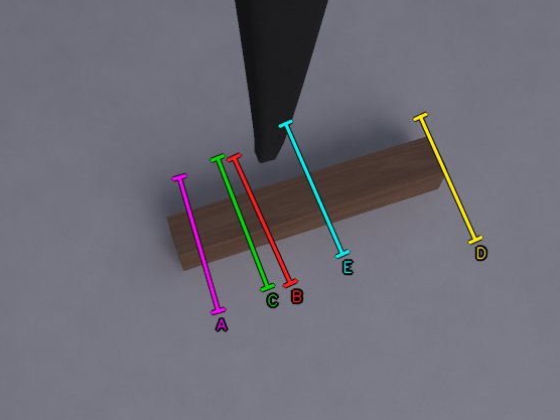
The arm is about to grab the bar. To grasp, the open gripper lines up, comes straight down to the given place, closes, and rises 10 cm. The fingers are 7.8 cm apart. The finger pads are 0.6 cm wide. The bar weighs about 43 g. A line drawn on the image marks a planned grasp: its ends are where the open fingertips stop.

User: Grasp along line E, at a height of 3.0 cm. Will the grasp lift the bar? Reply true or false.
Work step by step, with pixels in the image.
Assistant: Open fingertips: (285, 123) and (342, 254)
Way in: clear.
Between the pads: nothing. They close 0.8 cm short of it.
Answer: false
